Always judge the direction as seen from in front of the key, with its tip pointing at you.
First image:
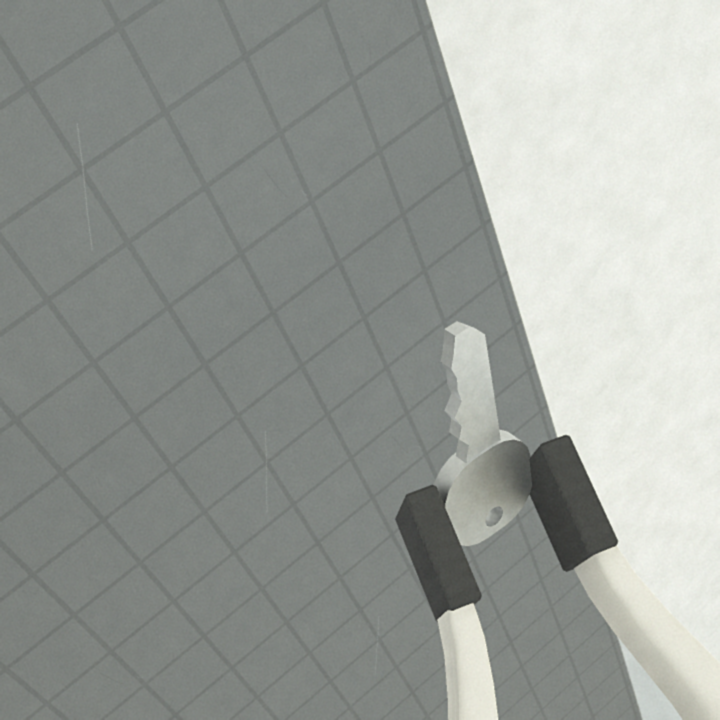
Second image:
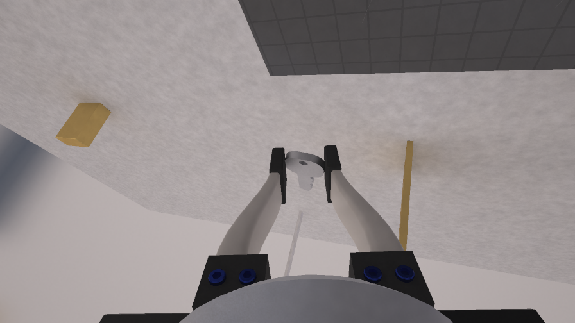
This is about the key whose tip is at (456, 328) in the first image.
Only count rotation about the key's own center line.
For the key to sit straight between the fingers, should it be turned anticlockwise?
no
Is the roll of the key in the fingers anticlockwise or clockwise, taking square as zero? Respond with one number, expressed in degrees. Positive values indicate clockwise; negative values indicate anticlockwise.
-16
